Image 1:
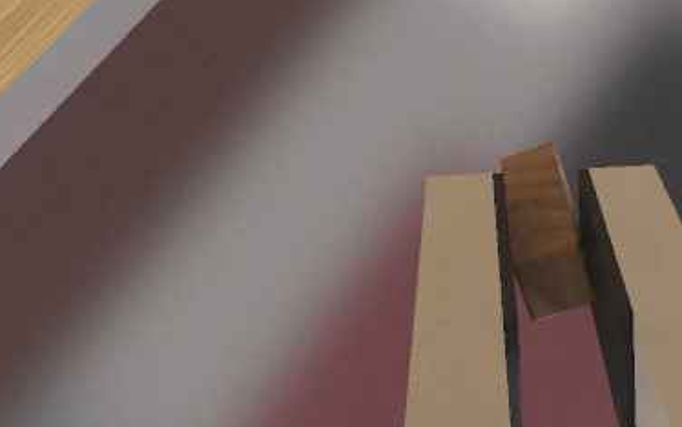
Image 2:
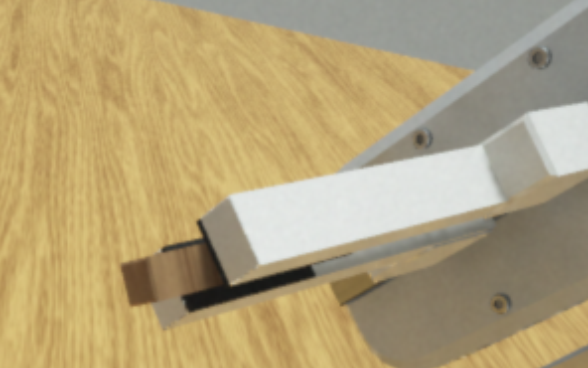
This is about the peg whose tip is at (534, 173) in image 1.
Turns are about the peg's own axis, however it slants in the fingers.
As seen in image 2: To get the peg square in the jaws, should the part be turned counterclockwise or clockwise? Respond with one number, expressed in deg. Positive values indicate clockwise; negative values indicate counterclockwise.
-16
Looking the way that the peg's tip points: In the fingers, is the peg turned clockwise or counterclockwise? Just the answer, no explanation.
Counterclockwise
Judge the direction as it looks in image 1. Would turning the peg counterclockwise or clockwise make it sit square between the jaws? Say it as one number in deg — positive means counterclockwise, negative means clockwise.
-16
